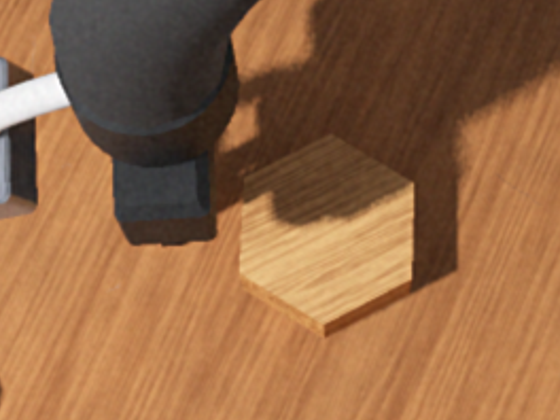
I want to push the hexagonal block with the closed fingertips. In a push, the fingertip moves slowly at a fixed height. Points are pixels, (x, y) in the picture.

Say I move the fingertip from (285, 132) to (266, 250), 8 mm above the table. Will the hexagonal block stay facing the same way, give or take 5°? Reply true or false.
false
